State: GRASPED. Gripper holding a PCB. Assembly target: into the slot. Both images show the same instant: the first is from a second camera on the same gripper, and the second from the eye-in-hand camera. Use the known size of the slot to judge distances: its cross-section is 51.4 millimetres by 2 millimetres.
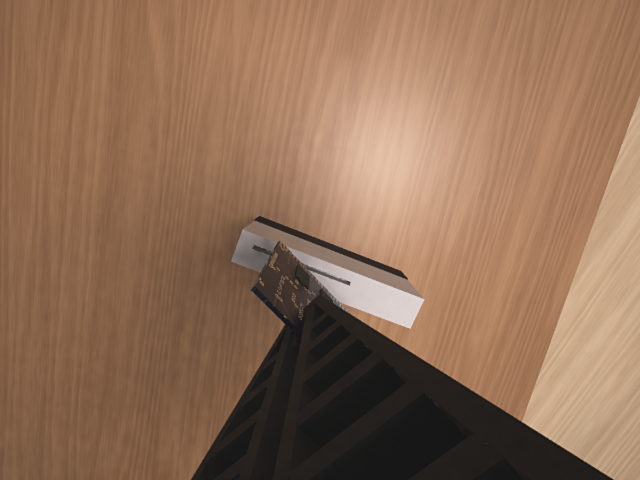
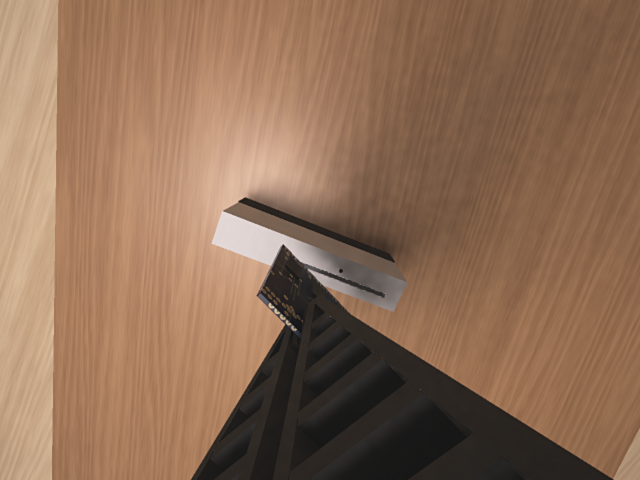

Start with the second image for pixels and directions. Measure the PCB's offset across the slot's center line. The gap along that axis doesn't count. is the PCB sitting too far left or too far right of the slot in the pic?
too far left
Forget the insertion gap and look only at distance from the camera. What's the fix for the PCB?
Move it away from the camera.
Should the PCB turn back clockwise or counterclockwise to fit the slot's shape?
counterclockwise
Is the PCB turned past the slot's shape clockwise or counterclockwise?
clockwise
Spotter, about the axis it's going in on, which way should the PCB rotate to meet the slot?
Counterclockwise
